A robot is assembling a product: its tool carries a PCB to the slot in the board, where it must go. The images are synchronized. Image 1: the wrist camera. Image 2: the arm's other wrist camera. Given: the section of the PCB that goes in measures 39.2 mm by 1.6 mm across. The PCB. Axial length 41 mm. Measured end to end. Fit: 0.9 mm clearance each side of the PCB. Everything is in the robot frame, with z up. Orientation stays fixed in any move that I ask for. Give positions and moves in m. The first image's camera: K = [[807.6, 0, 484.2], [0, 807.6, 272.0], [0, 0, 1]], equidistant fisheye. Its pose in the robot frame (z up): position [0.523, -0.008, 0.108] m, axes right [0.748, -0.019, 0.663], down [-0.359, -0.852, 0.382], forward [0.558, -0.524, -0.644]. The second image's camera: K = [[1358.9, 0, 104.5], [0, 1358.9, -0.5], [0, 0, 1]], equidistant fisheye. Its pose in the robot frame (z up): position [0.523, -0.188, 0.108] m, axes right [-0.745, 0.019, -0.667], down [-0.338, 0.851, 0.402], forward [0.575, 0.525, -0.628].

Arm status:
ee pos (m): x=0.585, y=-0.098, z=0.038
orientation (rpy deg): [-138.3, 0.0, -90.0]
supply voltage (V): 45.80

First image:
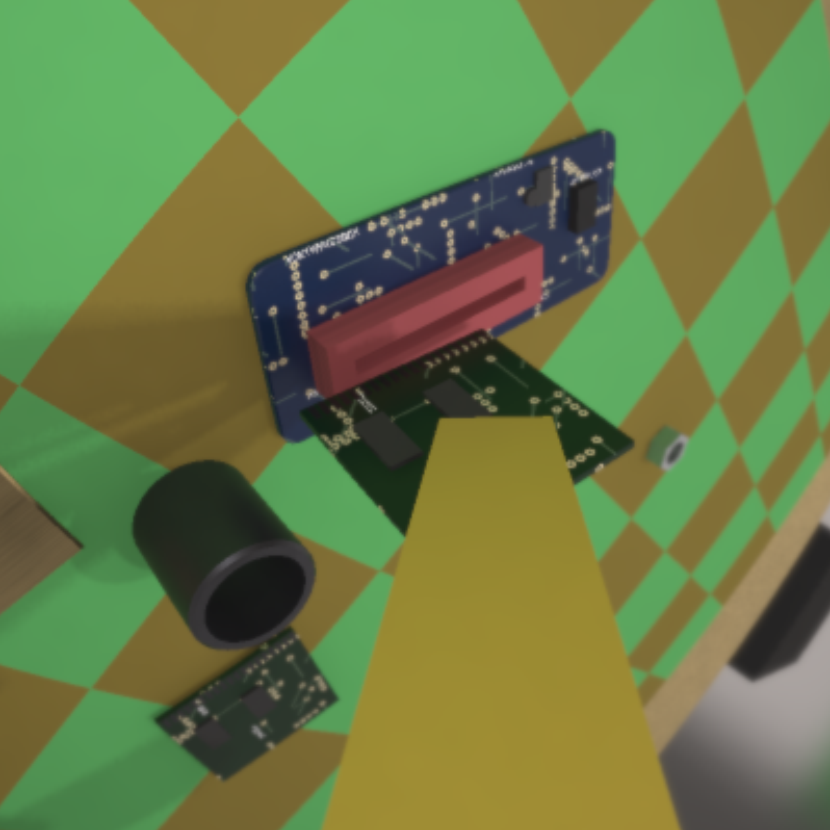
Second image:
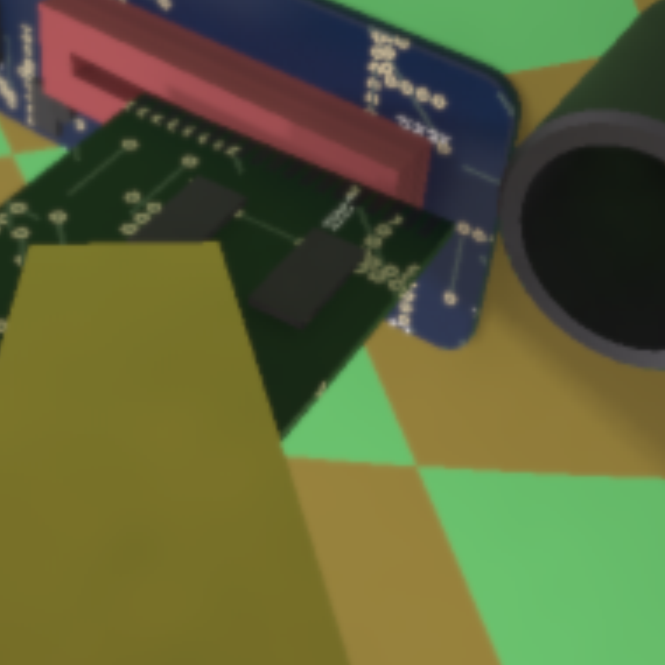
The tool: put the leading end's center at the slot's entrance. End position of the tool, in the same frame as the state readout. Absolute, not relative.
x=0.598, y=-0.095, z=0.036
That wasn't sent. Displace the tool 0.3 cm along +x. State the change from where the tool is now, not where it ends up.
x=0.003, y=0.000, z=0.000
